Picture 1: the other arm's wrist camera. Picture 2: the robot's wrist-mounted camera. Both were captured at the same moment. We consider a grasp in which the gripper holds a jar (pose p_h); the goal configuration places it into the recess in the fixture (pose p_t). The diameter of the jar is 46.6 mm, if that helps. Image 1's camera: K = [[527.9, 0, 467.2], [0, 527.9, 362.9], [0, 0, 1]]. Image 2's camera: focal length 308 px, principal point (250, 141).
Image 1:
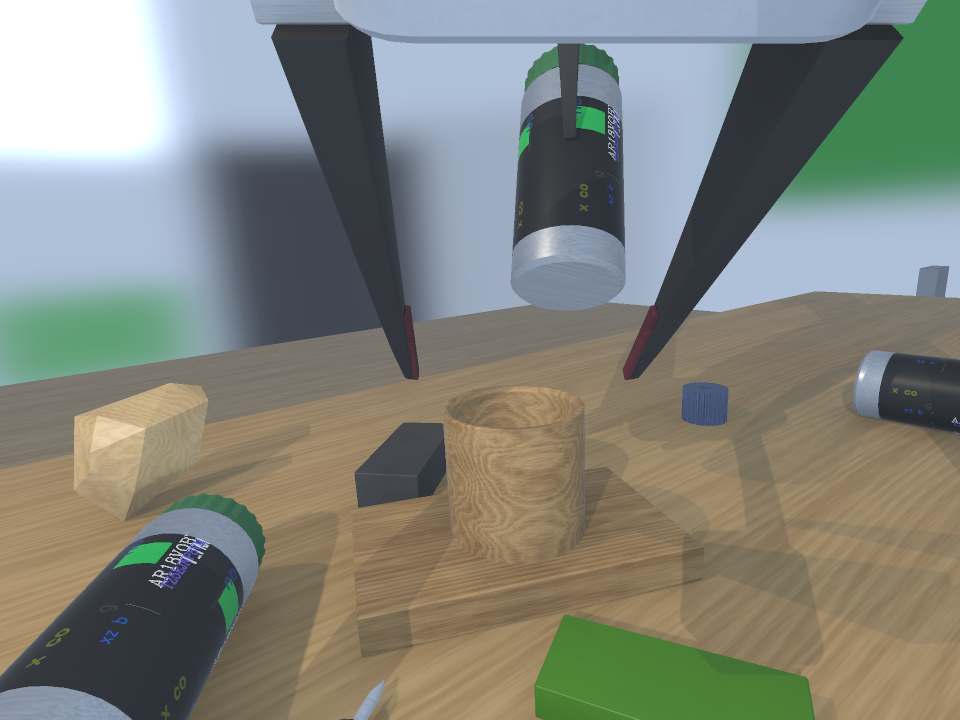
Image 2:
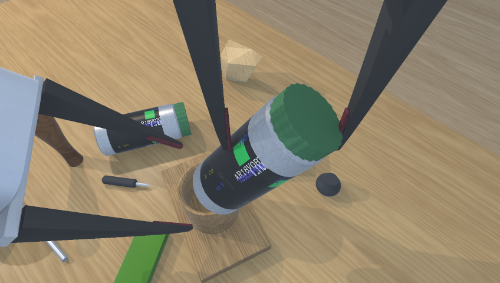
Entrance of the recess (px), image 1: (512, 404)
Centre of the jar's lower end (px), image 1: (566, 288)
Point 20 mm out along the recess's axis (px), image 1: (510, 357)
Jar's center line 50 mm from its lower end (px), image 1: (568, 187)
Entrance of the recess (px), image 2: (207, 186)
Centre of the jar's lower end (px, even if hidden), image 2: (218, 186)
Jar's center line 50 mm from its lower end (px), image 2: (253, 160)
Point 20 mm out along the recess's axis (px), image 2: (205, 176)
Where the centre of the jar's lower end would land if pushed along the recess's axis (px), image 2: (222, 208)
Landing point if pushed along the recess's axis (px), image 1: (568, 394)

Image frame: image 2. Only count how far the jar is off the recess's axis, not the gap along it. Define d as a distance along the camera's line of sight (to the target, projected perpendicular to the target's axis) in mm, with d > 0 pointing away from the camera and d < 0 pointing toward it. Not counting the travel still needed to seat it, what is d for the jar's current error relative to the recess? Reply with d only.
-25.5

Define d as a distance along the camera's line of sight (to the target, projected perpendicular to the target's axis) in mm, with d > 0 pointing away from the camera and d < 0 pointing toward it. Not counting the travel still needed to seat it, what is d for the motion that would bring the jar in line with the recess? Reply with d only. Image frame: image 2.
25.5

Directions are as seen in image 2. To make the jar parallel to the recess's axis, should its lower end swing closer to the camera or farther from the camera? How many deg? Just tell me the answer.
Closer, 11°

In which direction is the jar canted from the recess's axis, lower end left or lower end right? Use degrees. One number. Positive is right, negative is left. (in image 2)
-32

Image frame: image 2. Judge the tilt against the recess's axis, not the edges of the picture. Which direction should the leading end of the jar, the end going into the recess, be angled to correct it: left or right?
right

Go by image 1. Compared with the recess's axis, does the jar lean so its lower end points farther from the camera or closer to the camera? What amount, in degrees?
Closer, 34°

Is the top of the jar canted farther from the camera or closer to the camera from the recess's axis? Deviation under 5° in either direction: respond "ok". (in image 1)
Farther
